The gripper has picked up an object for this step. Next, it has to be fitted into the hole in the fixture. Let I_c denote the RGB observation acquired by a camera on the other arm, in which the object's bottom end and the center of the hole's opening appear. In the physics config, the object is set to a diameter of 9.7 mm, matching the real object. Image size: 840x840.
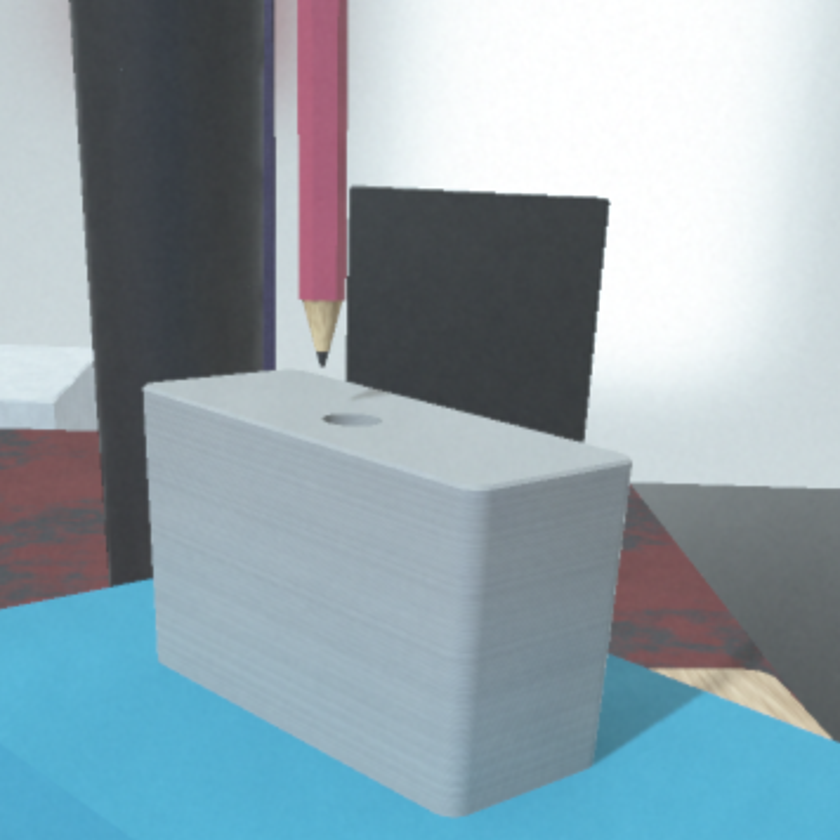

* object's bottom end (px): (322, 367)
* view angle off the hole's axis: 79°
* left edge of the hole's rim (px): (321, 418)

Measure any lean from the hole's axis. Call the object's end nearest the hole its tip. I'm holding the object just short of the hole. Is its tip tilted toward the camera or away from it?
Toward the camera.

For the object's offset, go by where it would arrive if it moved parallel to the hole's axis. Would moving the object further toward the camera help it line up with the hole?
Yes

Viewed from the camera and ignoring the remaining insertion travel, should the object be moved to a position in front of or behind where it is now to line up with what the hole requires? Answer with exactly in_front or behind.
in_front
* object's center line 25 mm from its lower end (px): (322, 233)
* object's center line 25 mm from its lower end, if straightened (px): (324, 233)

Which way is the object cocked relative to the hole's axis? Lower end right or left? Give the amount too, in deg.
1° right

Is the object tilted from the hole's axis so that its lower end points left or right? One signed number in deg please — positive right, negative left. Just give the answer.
1
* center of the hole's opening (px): (352, 419)
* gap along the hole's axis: 8 mm
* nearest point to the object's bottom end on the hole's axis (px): (352, 379)
